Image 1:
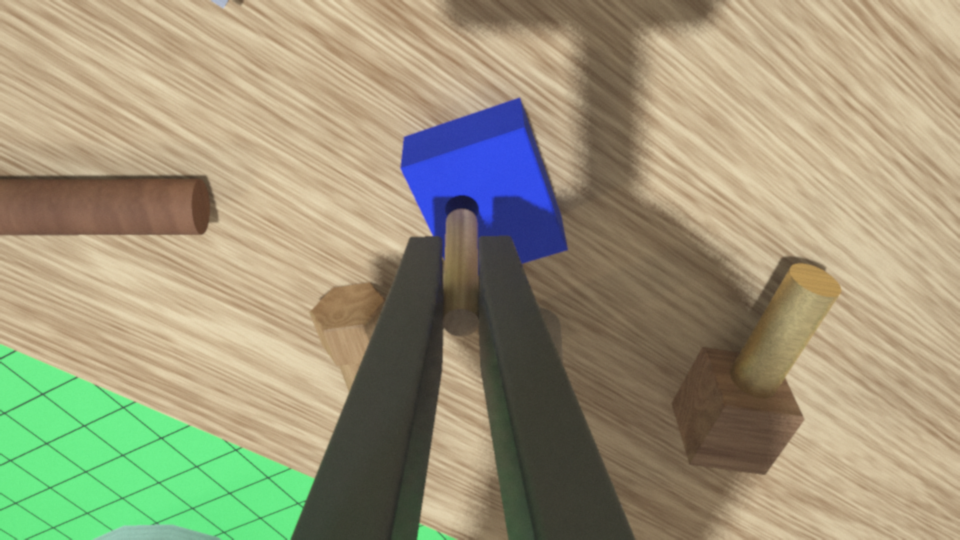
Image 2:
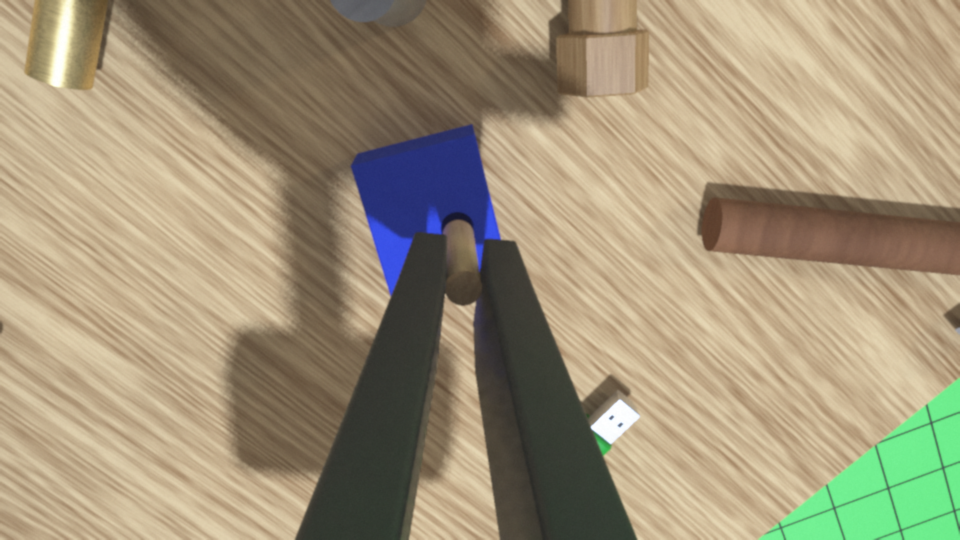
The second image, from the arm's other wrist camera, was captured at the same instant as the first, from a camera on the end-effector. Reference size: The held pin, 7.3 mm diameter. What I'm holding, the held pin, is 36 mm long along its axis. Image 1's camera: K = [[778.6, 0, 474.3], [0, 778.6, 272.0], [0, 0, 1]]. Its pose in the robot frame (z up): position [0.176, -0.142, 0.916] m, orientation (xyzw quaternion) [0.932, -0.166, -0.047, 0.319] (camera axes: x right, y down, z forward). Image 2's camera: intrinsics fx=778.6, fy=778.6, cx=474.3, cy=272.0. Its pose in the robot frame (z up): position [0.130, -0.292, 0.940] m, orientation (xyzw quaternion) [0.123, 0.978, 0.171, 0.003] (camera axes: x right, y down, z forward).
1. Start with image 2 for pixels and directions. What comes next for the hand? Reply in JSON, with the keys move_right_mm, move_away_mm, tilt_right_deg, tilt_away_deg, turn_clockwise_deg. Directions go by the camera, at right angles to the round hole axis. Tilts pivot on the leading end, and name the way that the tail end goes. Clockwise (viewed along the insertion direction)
{"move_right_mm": -0.1, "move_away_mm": 0.0, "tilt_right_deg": -1, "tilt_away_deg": 0, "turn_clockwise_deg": 0}
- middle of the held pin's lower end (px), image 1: (461, 222)
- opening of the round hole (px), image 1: (462, 209)
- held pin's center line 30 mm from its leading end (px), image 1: (460, 303)
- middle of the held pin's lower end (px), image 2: (458, 234)
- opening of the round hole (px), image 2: (457, 228)
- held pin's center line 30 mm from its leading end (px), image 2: (462, 278)
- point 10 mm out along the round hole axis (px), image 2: (458, 240)
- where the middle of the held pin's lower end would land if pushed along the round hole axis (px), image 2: (457, 228)
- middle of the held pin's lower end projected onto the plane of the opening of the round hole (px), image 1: (461, 209)
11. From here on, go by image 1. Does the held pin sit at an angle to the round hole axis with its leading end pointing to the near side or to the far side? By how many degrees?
0°
